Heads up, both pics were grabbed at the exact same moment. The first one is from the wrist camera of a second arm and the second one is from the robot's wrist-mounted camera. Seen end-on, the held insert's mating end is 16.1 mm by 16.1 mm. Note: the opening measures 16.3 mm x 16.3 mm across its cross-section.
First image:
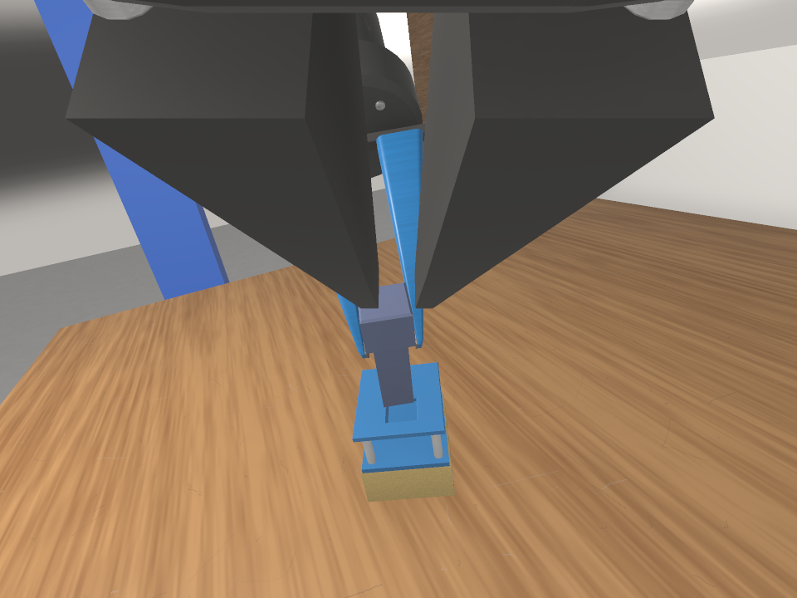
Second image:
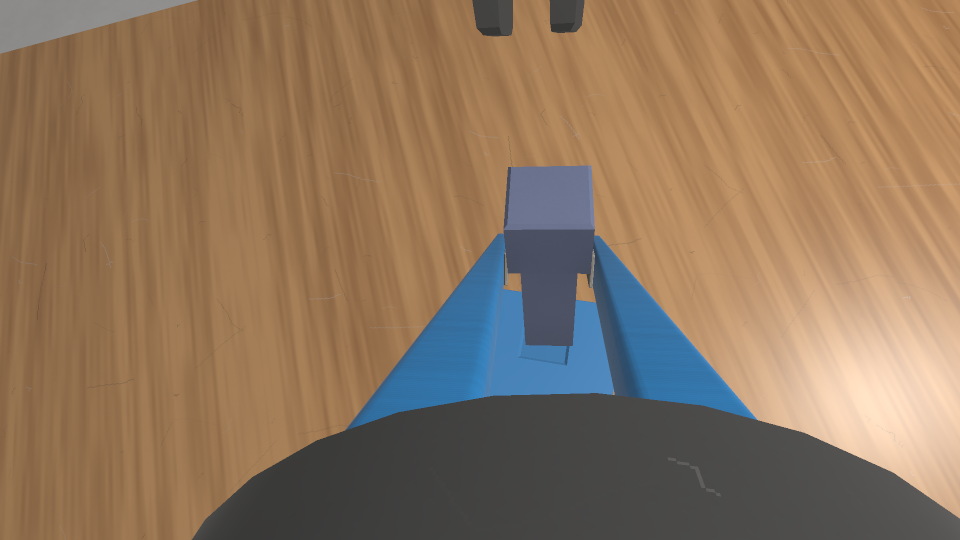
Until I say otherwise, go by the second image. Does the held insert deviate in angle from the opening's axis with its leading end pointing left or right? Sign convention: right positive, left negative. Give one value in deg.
+3

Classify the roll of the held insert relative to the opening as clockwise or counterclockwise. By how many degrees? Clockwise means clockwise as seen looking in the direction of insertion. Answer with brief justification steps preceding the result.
Across its leading end, its midline runs from (526, 325) to (572, 325)
Matched to the opening, that would run from (526, 322) to (572, 328)
So it's rolled about 7° counterclockwise
So: counterclockwise, 7°

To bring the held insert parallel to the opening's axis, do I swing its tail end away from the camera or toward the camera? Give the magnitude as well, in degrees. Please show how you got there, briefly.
Leading end at (549, 325)
50 mm back along its center line: (549, 233)
If it were straight, that would be at (556, 261)
The difference has a component of 28.8 px away from the camera
At about 3.2 px/mm, that's 28.8 / 3.2 = 9.0 mm
Its tail end leans asin(9.0 / 50) = 10° that way, so its leading end points toward the camera
So: toward, 10°
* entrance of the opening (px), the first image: (401, 409)
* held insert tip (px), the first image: (396, 392)
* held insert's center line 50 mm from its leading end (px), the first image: (387, 326)
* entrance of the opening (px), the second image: (545, 338)
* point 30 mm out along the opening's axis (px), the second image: (548, 307)
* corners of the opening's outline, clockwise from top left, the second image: (527, 314), (570, 321), (564, 362), (520, 355)
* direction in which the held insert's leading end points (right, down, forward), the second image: [0.10, 0.59, 0.80]
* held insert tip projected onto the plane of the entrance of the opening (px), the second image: (547, 337)
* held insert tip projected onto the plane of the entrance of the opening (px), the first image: (400, 409)

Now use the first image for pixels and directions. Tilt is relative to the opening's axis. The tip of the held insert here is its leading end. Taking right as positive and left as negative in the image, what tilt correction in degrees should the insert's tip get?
2°

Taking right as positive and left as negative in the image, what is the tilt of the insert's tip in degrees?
-2°
